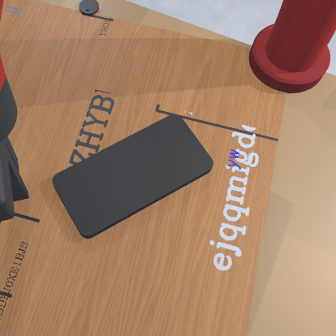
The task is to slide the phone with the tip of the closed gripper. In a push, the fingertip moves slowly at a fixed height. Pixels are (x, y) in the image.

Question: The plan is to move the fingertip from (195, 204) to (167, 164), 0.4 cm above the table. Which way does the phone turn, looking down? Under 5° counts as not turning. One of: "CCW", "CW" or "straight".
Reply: CCW
